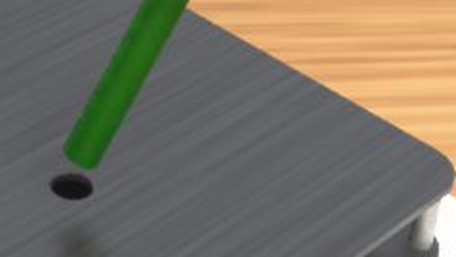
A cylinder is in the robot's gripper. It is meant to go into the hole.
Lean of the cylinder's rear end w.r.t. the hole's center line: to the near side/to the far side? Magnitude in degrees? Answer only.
far side, 3°
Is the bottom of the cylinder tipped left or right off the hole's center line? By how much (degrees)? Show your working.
Bottom at (80, 155)
30 mm back along its center line: (149, 30)
If it were straight, that would be at (93, 20)
The difference has a component of 57.2 px right
At about 5.48 px/mm, that's 57.2 / 5.48 = 10.4 mm
Its rear end leans asin(10.4 / 30) = 20° that way, so its bottom points left
Answer: left, 20°
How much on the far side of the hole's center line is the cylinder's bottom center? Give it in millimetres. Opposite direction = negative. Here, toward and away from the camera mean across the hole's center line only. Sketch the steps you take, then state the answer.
Bottom at (80, 155), hole at (72, 185)
Gap along the axis ≈ 10.1 mm
Pushed straight in, it lands at (76, 198)
Its miss has a component of 12.3 px to the near side
Scale that way ≈ 3.3 px/mm
Offset = 12.3 / 3.3 = 3.7 mm
Answer: -3.7
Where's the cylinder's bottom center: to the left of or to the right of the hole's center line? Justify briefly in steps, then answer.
Bottom at (80, 155), hole at (72, 185)
Gap along the axis ≈ 10.1 mm
Pushed straight in, it lands at (76, 198)
Its miss has a component of 6.0 px right
Scale that way ≈ 5.18 px/mm
Offset = 6.0 / 5.18 = 1.2 mm
Answer: right
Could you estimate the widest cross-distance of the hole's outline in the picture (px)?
42 px
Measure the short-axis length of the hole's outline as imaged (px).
27 px
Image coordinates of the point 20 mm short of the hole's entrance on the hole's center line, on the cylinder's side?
(79, 100)
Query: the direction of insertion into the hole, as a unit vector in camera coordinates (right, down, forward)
[-0.07, 0.91, 0.40]
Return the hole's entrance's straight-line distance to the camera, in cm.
32.4 cm
